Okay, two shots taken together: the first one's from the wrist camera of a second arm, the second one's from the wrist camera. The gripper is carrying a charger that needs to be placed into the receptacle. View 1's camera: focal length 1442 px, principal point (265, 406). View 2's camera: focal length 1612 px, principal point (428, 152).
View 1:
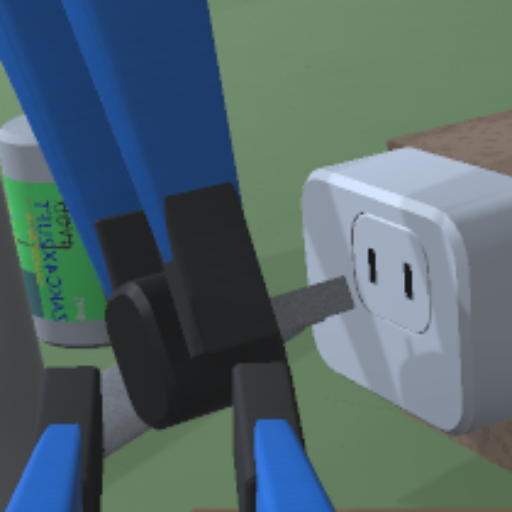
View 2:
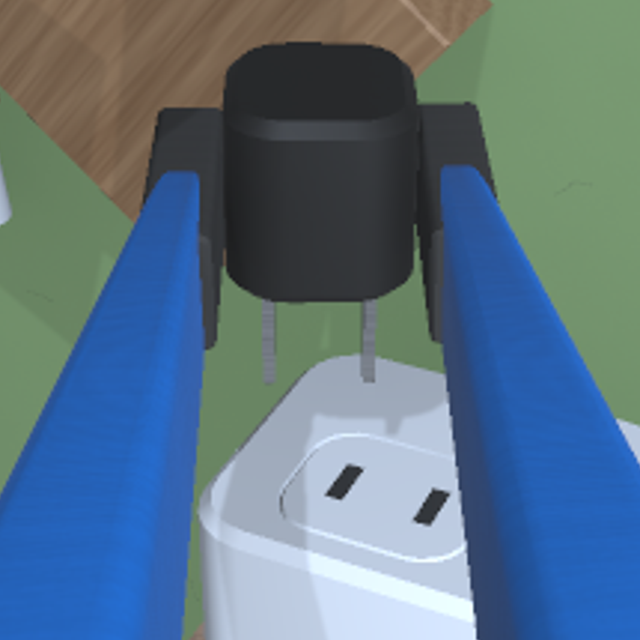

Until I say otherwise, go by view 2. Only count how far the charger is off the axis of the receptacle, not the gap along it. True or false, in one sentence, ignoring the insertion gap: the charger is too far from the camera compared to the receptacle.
True, it is too far from the camera.
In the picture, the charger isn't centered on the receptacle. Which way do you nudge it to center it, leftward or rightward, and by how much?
Rightward, 9.2 mm
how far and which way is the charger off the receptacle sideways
9.2 mm left
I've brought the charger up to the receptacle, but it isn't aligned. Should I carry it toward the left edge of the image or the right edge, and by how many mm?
The right edge, 9.2 mm
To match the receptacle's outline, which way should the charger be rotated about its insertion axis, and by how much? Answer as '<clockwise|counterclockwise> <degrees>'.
clockwise 26.4
